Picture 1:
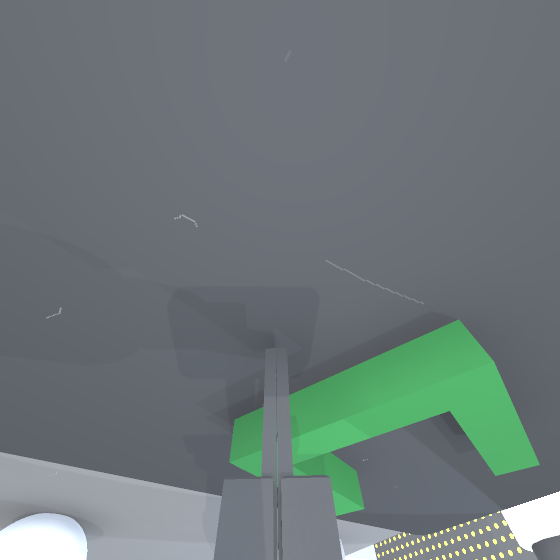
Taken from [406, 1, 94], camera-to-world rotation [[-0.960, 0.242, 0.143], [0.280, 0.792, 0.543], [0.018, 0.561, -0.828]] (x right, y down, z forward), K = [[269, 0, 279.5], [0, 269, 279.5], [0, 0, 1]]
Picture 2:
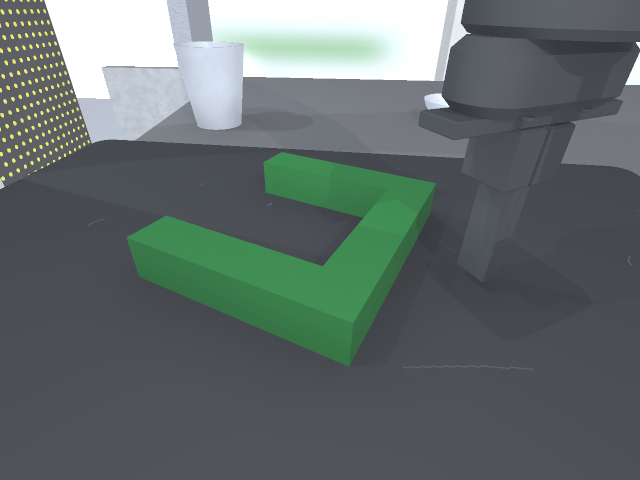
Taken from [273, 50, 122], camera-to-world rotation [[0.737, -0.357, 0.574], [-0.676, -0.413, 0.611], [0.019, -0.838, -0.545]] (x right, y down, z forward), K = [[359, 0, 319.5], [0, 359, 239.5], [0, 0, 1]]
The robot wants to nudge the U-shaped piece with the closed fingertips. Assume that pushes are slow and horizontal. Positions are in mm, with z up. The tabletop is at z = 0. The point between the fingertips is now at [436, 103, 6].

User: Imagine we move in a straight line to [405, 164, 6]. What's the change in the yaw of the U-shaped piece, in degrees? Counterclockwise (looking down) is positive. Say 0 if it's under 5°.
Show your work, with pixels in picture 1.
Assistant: The push goes from [276, 358] to [355, 412].
In picture 1, it goes mostly right.
The center of mass is at [372, 433]. Projected to the push's height, it's at [370, 423].
The push's line passes through the center of mass.
Pushing right, through the center of mass, slides it with almost no turn.
Answer: 0
